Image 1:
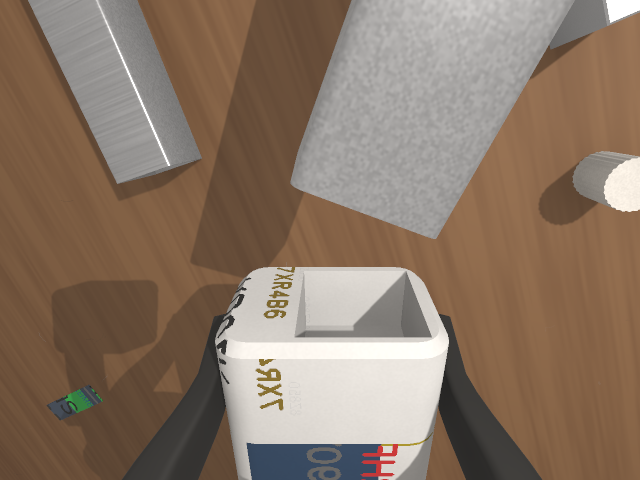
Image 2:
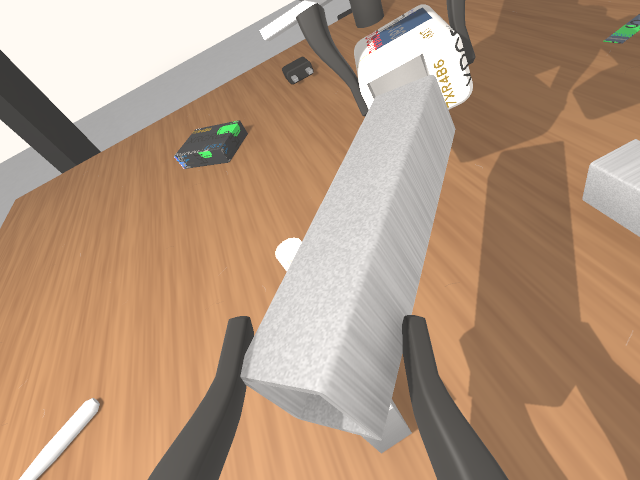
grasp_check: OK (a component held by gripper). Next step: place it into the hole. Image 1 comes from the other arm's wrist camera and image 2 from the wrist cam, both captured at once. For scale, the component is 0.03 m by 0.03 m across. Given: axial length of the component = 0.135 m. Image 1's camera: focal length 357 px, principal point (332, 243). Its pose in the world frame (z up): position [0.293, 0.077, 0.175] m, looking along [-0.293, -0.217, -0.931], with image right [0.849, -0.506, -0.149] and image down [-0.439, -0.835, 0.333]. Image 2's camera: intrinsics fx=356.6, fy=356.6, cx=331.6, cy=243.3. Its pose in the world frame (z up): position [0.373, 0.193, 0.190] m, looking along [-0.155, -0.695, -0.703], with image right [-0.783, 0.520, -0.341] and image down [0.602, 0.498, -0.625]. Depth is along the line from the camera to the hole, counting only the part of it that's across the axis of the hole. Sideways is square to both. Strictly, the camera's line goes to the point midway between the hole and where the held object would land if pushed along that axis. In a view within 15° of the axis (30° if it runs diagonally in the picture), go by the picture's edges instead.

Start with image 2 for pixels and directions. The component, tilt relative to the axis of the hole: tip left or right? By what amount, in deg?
right, 22°
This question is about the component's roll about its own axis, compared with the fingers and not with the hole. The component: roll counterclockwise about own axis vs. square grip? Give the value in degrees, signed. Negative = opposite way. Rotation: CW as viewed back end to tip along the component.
33
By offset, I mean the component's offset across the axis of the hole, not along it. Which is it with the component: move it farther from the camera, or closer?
Move it farther from the camera, 2 mm.
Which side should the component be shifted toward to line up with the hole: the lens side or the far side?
the far side
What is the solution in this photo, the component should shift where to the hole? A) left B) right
A
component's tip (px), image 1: (359, 189)
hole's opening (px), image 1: (358, 299)
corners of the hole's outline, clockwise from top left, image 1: (304, 270), (406, 270), (432, 337), (294, 337)
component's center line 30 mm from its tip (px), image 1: (424, 44)
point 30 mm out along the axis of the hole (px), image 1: (362, 186)
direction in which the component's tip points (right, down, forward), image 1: [-0.37, 0.84, 0.40]
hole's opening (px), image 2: (404, 95)
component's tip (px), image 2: (414, 114)
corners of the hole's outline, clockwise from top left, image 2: (366, 84), (422, 53), (441, 106), (389, 132)
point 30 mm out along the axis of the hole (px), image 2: (414, 119)
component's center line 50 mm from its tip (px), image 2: (388, 185)
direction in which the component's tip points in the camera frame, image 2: [0.33, -0.75, 0.57]
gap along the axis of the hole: 30 mm
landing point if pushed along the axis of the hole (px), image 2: (404, 91)
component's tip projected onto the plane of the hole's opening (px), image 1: (355, 304)
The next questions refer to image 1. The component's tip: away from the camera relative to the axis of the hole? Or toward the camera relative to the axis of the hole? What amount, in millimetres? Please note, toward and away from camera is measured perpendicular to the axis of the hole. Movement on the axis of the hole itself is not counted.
toward, 2 mm
